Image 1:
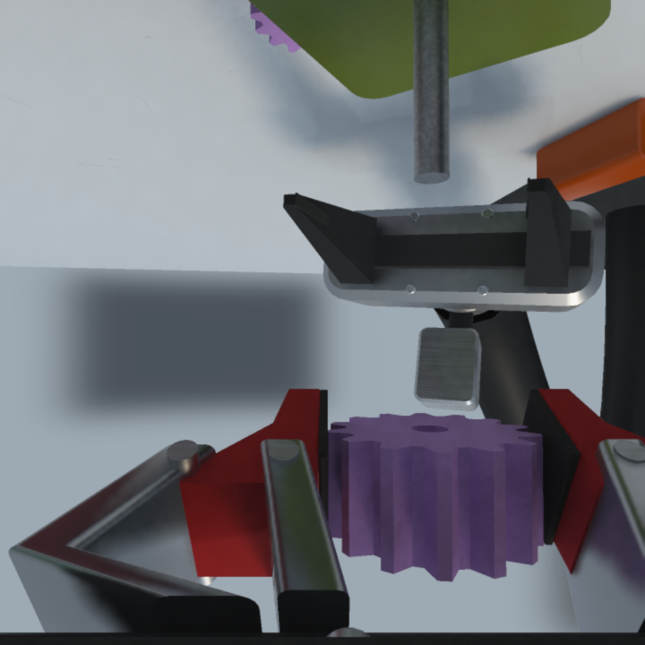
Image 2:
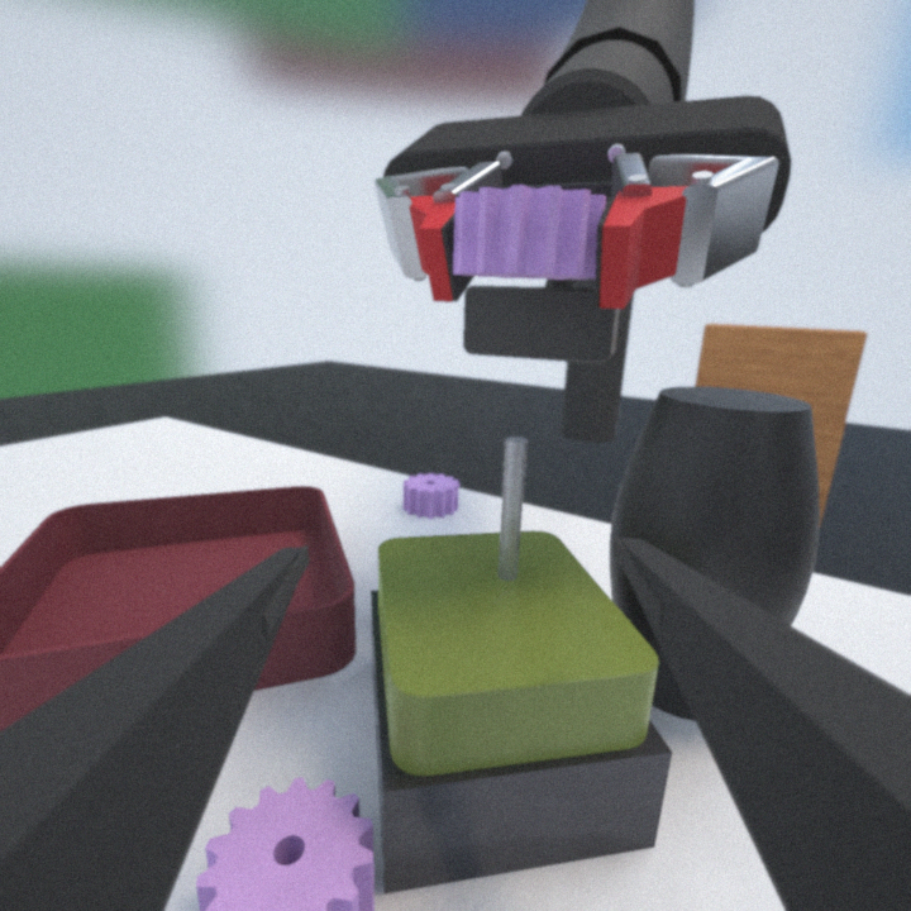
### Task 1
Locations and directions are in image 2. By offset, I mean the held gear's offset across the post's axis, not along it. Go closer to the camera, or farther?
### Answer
Farther.
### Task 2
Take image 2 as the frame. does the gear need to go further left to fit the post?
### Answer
no
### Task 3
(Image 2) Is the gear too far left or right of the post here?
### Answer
left
